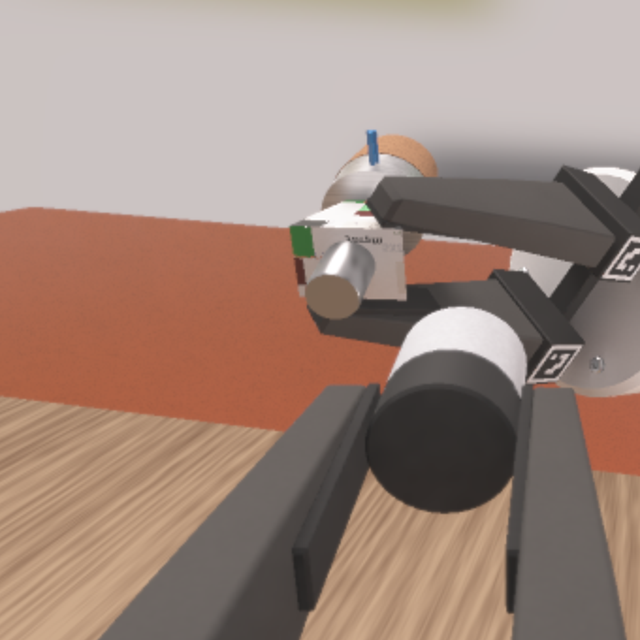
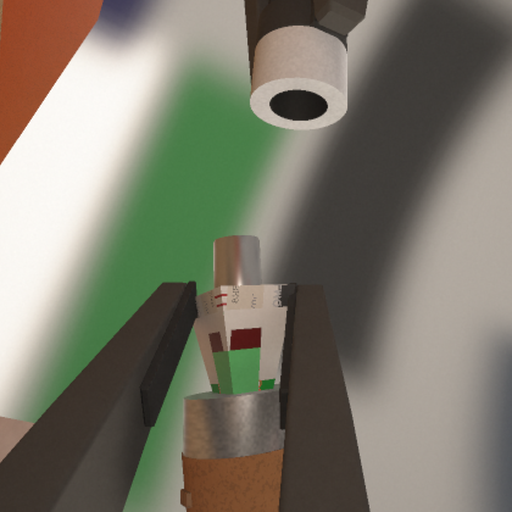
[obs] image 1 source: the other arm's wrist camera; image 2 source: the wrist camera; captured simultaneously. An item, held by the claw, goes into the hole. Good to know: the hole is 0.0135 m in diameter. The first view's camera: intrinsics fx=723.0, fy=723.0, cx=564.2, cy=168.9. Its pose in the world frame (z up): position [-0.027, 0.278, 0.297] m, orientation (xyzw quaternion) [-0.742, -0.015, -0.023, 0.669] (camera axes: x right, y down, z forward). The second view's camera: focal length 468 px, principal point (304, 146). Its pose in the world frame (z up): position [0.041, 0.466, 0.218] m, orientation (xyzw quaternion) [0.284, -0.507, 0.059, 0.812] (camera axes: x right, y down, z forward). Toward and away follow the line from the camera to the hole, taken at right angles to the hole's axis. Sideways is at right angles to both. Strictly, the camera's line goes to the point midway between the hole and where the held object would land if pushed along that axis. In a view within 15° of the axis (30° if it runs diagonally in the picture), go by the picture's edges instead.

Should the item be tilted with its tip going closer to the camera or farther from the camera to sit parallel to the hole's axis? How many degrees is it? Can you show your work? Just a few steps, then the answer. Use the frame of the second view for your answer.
If it were straight, the item would be seen about 75° from end-on
It's seen about 78° from end-on
Its tail end leans 78 - 75 = 3° farther from the camera, so its tip points closer to the camera
=> Farther, 3°
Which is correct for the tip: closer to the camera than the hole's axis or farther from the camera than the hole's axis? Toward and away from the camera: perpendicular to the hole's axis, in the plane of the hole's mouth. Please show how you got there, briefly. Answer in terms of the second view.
The second view: tip at (236, 240), hole at (298, 106)
The first view: tip at (332, 297), hole at (463, 364)
Let g be the gap along the axis, d the offset away from the second view's camera, and s the offset to the right in the second view
s ≈ -12.5 mm
In the second view it looks 35.2 mm out along the axis: 0.85 g + 0.53 d + 0.04 s = 35.2
In the first view it looks -30.1 mm across the axis (right is positive): -0.98 d + 0.19 s = -30.1
Solving: g = 24.4 mm, d = 28.3 mm
=> Farther
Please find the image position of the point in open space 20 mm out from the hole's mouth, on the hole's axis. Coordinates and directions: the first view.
(476, 311)
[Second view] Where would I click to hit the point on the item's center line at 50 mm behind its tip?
(245, 469)
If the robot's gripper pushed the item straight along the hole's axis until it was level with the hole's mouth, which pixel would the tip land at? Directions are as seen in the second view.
(245, 155)
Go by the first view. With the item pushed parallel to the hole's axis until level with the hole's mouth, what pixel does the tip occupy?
(289, 359)
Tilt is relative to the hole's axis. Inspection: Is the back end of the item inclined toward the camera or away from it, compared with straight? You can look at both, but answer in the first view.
The back end is inclined 8° toward the camera.
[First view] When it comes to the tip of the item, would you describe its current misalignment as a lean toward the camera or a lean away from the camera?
Away
